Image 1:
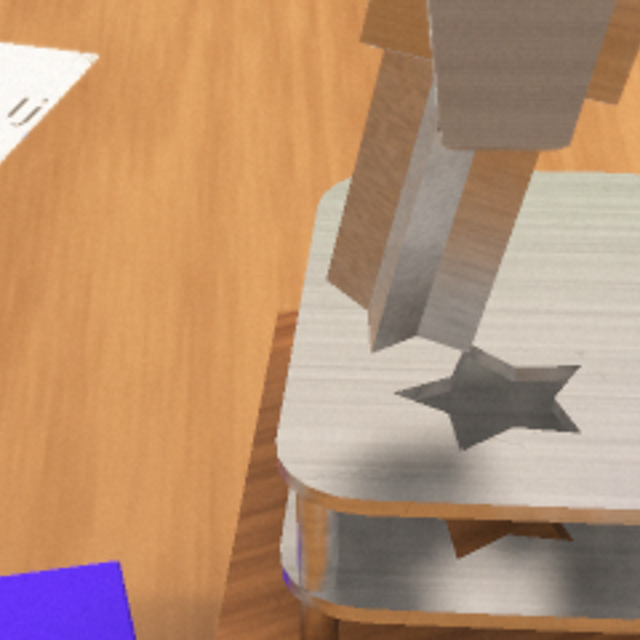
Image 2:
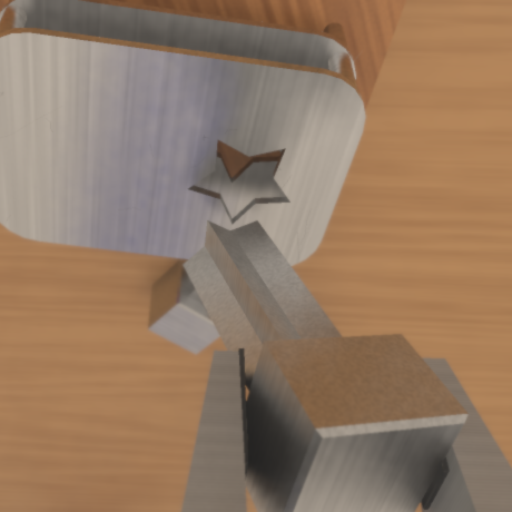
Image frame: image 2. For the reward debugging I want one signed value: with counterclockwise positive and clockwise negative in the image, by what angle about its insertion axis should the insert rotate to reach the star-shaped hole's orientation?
3.5°

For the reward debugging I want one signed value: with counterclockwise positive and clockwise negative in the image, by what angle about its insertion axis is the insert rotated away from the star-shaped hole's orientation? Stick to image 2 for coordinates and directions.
-3.5°

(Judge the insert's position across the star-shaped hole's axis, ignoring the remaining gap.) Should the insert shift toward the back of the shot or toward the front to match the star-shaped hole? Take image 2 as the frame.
Toward the front

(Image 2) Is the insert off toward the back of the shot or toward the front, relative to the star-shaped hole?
Toward the back

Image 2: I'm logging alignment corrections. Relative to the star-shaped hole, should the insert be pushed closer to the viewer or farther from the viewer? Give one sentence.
It should be pushed closer to the viewer.

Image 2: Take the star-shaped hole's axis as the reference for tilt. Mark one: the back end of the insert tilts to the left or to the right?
right

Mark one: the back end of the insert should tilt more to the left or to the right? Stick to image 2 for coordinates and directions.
left

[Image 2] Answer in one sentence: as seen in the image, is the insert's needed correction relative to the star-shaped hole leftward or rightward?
Its needed correction is rightward.

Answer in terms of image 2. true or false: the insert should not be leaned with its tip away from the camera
true

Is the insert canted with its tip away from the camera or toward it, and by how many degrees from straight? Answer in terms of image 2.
Tip away from the camera, 8.9°

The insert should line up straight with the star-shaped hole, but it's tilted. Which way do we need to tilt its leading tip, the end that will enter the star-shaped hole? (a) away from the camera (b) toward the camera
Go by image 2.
b
